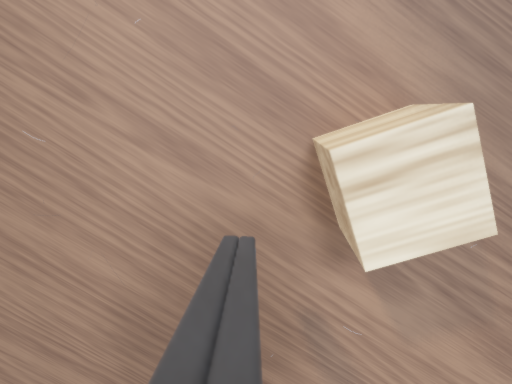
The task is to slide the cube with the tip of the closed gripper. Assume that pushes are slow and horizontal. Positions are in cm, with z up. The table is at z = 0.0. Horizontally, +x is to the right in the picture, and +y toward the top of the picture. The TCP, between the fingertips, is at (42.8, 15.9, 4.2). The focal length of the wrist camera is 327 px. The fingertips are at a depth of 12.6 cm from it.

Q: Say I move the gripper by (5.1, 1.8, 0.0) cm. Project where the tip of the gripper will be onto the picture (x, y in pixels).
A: (378, 197)

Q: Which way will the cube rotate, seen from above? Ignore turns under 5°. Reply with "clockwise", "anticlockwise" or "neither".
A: neither

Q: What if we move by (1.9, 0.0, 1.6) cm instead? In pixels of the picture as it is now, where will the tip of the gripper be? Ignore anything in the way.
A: (292, 261)

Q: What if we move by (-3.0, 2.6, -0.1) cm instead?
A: (159, 173)

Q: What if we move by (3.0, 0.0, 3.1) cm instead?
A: (332, 284)

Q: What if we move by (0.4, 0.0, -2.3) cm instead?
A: (253, 221)
